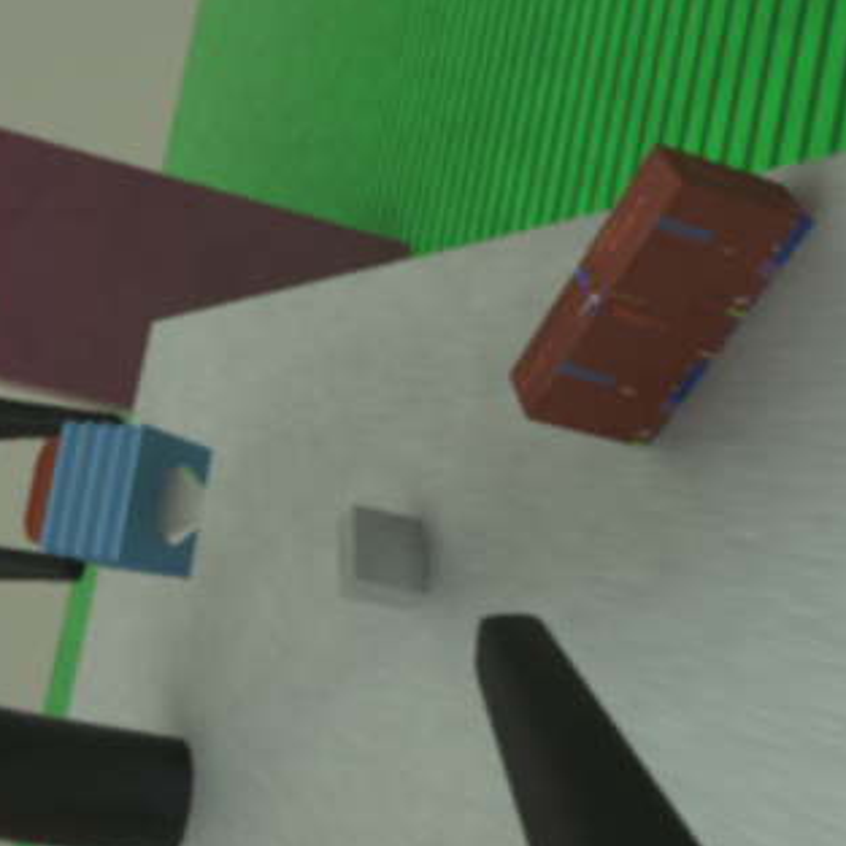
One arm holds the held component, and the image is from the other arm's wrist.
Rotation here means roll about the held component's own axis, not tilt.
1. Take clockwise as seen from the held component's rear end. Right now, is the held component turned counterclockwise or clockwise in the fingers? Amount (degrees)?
Clockwise, 8°
